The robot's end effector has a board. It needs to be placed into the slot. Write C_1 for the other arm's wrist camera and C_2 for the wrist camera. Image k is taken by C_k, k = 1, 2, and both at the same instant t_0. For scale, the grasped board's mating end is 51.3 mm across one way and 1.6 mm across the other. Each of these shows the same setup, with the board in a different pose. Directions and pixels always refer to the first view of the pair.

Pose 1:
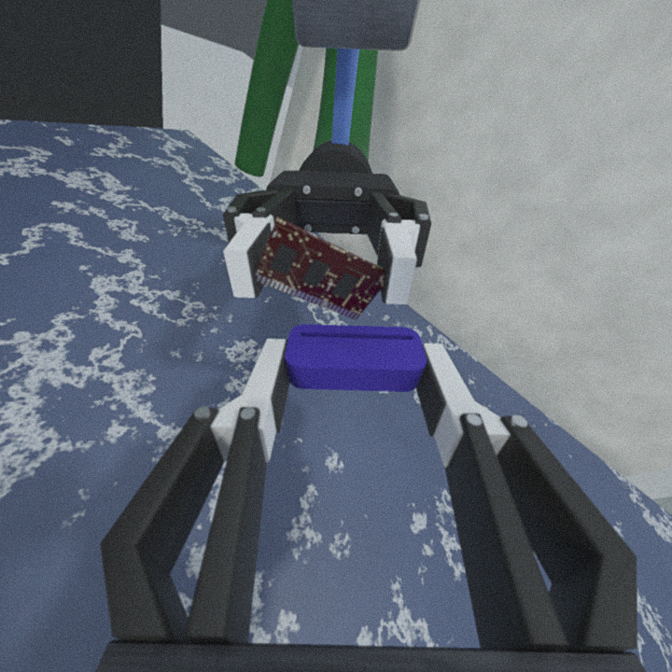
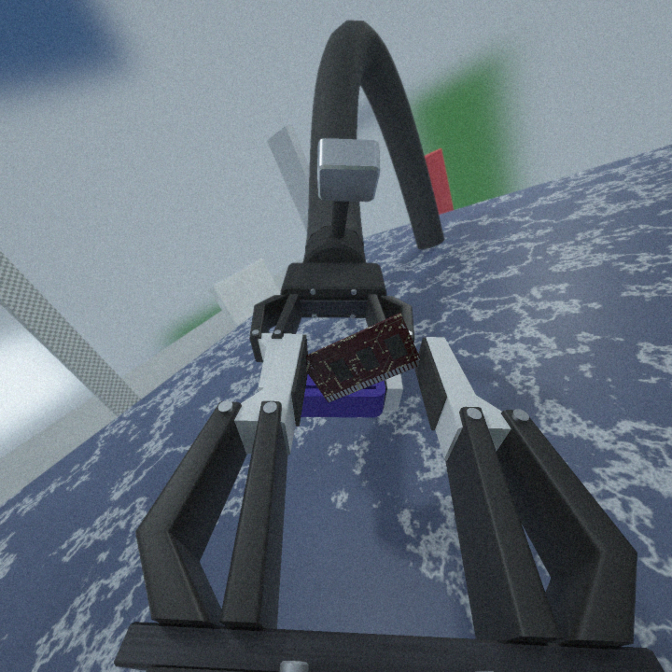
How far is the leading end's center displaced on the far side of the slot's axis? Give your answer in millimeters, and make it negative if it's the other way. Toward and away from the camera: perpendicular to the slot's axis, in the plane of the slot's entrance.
+10.5
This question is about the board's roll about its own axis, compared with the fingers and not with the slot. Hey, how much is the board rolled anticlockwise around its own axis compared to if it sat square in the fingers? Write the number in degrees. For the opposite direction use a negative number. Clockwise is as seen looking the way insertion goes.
+3.9
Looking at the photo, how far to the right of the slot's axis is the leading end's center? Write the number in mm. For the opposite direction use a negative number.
-22.8

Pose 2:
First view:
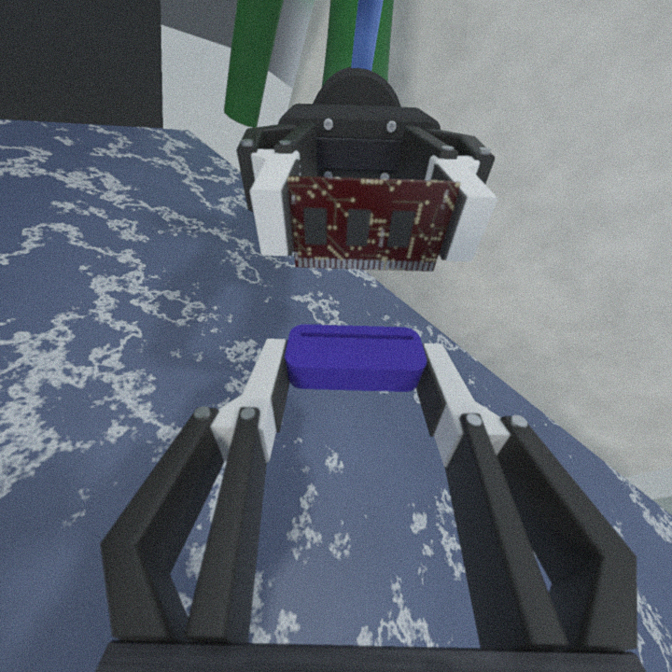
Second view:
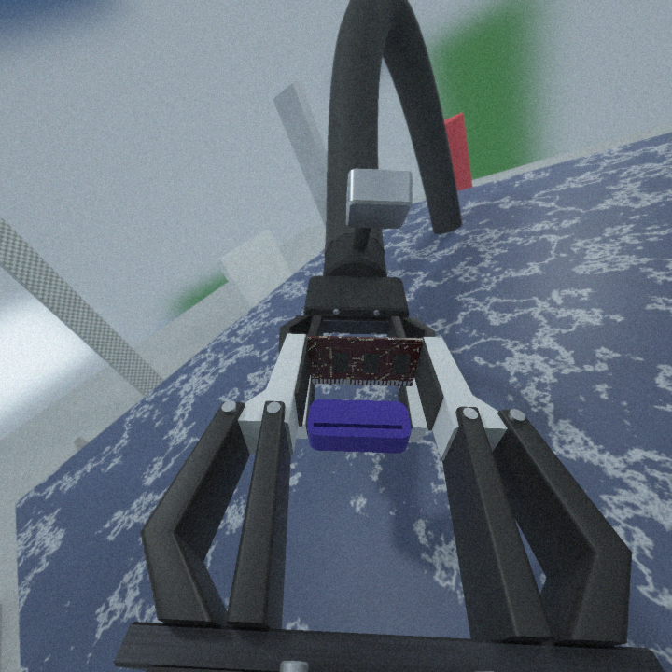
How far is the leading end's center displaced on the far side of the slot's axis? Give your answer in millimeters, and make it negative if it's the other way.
0.0
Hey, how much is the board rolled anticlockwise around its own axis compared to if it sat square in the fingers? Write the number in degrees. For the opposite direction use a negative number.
0.0
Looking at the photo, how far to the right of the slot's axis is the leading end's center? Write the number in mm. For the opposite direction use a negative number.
0.0
